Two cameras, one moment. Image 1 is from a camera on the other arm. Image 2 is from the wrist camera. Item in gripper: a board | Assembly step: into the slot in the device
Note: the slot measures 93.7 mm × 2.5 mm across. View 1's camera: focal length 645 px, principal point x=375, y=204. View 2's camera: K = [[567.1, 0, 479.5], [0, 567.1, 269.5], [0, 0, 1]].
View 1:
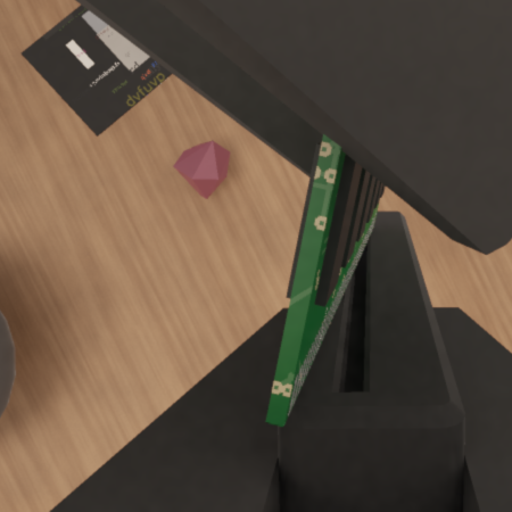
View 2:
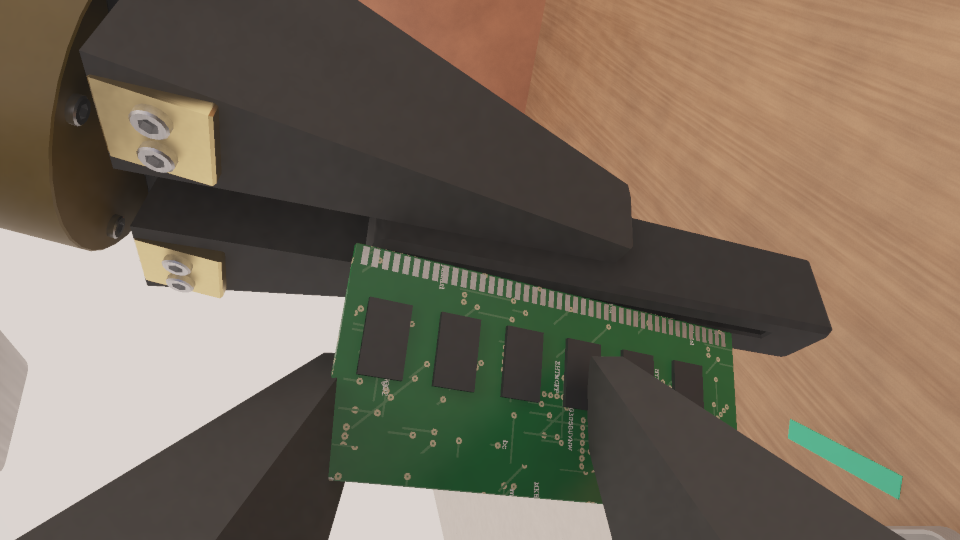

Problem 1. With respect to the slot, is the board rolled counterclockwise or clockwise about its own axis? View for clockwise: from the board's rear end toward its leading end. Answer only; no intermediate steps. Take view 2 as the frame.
Clockwise
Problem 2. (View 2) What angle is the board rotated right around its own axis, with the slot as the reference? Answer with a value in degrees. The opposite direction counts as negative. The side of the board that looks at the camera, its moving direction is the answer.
+5
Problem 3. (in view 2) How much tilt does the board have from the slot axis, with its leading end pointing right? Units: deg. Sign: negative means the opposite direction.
+7
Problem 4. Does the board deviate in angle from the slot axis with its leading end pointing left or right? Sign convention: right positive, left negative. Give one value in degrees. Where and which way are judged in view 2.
+7
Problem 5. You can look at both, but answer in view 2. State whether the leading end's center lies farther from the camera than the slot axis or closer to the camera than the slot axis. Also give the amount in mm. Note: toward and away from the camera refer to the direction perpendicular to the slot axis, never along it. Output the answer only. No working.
6.6 mm closer
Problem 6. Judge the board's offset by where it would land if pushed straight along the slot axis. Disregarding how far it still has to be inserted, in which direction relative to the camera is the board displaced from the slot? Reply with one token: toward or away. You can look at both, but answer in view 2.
toward
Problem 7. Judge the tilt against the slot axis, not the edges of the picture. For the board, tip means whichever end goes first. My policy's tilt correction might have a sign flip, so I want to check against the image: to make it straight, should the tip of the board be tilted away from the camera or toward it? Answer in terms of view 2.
The tip should be tilted away from the camera.
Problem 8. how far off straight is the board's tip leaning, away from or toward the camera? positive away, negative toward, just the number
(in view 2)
-10°
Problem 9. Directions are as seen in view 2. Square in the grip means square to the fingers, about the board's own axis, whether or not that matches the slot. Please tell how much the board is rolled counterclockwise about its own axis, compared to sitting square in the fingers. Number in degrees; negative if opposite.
-24
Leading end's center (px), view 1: x=344, y=281
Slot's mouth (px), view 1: x=359, y=269
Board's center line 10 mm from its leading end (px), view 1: x=357, y=220
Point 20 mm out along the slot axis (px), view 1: x=358, y=152
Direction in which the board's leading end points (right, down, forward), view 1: [-0.21, 0.96, 0.16]
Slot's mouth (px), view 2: x=598, y=304
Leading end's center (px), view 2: x=567, y=294
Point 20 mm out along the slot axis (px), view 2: x=608, y=390
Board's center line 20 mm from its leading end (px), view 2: x=563, y=387
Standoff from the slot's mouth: 0.4 mm
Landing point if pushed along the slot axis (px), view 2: x=567, y=292
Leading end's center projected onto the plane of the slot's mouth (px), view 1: x=344, y=284
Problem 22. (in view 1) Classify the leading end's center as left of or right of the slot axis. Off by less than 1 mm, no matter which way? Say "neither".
Left
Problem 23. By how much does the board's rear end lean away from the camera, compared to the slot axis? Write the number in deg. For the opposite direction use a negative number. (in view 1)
-1
